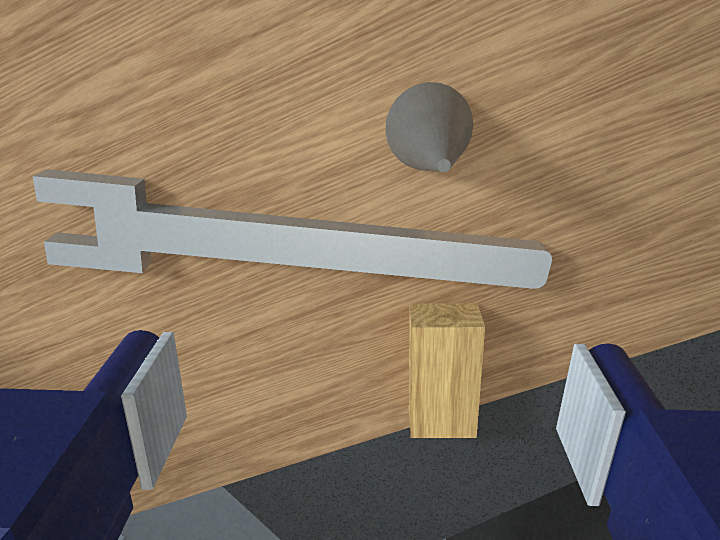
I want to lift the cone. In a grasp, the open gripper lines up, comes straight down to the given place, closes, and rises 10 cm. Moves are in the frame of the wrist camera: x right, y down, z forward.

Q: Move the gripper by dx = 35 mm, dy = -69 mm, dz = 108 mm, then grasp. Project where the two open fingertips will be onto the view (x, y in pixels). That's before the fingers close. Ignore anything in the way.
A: [351, 156] and [552, 160]

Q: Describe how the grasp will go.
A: It's held firmly, and lifts cleanly.

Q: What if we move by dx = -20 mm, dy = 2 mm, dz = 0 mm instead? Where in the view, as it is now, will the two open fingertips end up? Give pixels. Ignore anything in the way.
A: [87, 384] and [468, 395]

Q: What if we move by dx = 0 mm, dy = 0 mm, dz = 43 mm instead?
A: [228, 347] and [509, 355]

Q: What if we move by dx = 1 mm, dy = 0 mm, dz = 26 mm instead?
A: [218, 356] and [531, 365]

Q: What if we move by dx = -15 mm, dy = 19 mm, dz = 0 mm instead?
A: [112, 463] and [493, 476]
